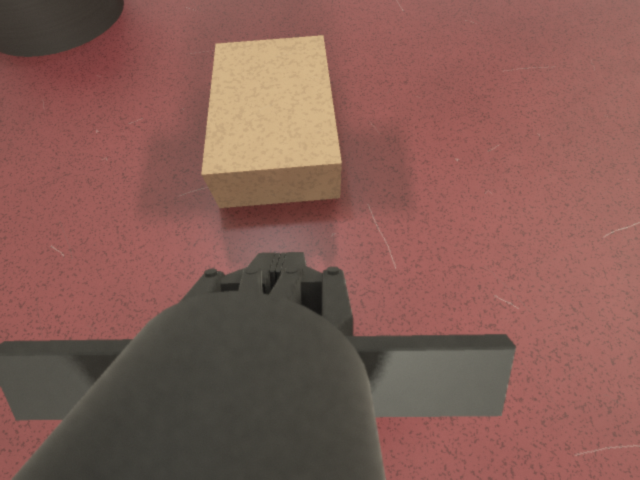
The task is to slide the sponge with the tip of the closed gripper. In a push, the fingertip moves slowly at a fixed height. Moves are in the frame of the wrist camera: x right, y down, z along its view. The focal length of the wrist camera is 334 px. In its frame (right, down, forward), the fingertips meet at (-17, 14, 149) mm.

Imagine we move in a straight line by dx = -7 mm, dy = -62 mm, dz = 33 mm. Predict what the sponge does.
It slides along with almost no turn.

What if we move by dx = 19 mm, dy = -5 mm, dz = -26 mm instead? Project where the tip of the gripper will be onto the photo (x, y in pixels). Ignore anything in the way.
(325, 265)

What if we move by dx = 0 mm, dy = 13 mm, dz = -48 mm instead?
(264, 330)

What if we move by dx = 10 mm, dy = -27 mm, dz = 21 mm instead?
(307, 214)

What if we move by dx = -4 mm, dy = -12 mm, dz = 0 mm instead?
(273, 246)
